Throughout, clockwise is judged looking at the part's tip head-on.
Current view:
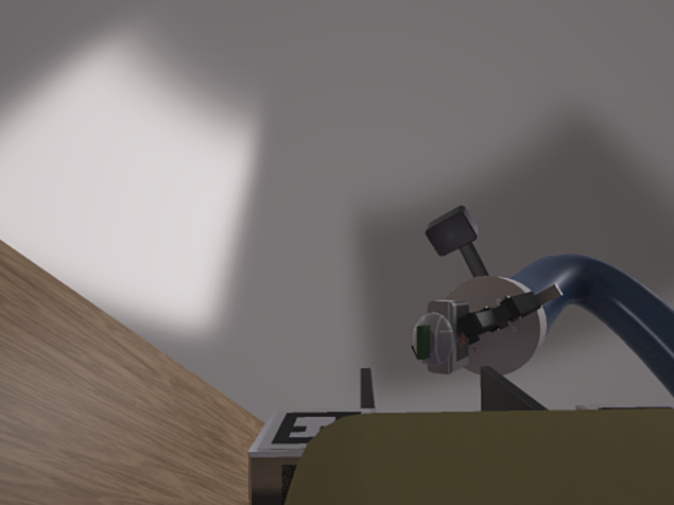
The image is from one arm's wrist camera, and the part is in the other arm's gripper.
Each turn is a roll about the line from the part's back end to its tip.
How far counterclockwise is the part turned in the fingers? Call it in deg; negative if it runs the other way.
-29
